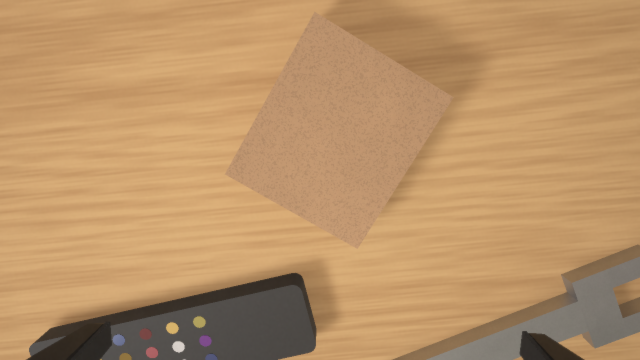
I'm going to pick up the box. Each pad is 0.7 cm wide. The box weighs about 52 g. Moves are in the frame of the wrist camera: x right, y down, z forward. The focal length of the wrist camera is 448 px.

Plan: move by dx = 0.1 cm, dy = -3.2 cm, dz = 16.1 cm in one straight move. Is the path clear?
No

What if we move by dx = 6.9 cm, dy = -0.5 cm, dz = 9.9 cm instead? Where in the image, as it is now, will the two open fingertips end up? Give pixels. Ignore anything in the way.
[350, 253] and [571, 258]

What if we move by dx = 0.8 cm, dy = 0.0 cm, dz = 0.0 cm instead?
[142, 332] and [551, 342]

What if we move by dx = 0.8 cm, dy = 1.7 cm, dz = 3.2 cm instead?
[178, 350] and [500, 357]

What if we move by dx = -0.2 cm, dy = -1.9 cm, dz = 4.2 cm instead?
[160, 238] and [461, 245]
